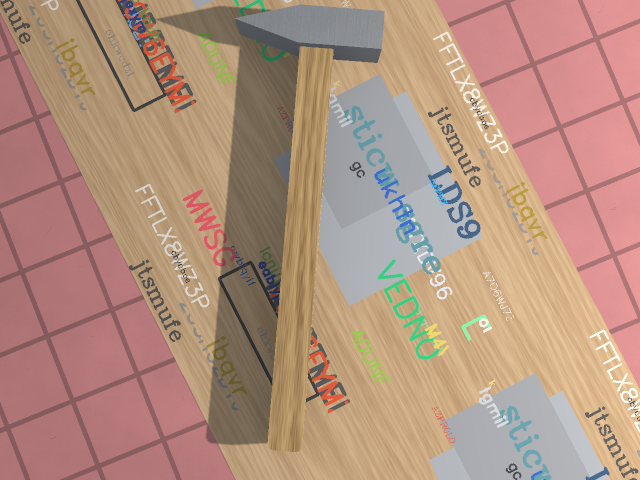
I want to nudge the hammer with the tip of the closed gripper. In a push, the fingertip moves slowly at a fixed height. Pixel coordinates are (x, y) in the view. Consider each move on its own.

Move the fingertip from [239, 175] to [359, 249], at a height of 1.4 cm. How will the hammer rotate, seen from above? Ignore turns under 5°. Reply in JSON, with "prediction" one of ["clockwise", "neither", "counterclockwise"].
{"prediction": "counterclockwise"}

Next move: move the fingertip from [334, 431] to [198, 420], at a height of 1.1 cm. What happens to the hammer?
It slides, and turns clockwise by about 20° (seen from above).

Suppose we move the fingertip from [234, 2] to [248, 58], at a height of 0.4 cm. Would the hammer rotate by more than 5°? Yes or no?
Yes

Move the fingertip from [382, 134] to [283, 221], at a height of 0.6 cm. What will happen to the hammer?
It slides, and turns clockwise by about 20° (seen from above).
